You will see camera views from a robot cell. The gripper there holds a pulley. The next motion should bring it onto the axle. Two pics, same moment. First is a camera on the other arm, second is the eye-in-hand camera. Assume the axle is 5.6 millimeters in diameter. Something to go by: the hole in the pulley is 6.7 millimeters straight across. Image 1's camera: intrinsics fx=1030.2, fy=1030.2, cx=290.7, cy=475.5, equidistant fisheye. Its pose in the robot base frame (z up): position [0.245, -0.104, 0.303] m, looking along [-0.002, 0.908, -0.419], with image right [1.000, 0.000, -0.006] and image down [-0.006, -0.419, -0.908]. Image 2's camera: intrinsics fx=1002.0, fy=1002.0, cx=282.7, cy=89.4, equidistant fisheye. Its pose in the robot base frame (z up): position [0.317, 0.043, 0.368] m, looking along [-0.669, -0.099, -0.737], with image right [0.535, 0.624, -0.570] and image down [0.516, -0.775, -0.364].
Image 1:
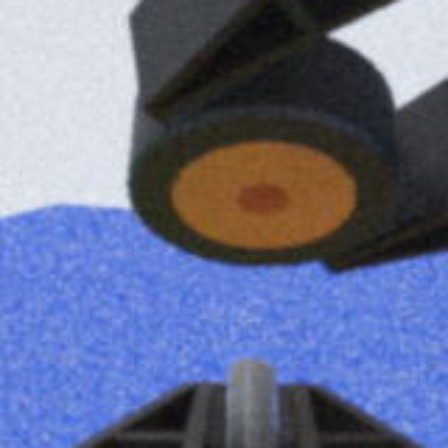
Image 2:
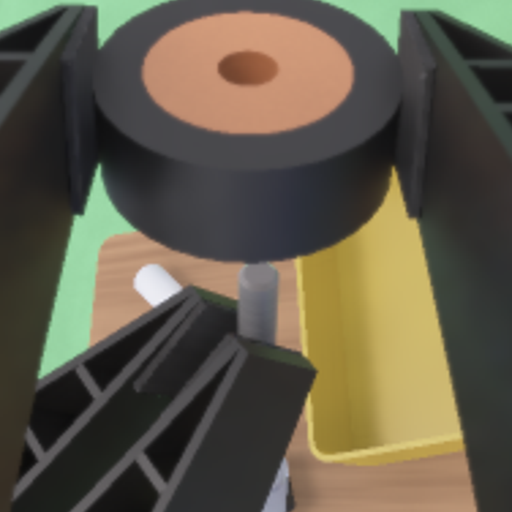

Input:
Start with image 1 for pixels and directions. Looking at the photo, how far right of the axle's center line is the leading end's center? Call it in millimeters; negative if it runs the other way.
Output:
1.2
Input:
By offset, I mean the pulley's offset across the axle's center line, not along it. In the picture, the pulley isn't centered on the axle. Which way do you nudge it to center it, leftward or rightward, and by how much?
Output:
Leftward, 1.2 mm
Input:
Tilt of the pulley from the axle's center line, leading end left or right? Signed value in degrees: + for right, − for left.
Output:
0
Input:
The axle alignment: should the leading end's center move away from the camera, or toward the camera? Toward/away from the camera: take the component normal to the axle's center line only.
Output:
away
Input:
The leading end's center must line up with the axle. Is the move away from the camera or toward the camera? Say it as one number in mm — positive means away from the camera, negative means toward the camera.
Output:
3.0
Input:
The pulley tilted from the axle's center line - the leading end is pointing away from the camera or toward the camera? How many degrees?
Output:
0°
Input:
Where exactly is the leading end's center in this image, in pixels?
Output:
[264, 199]
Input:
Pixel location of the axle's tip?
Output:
[252, 366]
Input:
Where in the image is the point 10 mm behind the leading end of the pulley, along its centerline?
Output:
[264, 136]
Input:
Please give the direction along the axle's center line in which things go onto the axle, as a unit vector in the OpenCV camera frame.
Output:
[0.00, 0.94, -0.34]
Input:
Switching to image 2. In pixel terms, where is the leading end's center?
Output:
[246, 163]
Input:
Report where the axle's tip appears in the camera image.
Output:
[259, 273]
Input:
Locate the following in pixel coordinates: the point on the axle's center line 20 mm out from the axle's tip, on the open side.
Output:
[262, 158]
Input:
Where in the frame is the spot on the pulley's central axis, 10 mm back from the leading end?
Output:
[247, 94]
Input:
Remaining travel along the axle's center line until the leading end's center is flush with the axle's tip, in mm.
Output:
21.4 mm
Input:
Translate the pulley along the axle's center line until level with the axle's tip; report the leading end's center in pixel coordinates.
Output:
[244, 287]
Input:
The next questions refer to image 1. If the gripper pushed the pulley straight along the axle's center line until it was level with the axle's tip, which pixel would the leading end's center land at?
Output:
[262, 354]
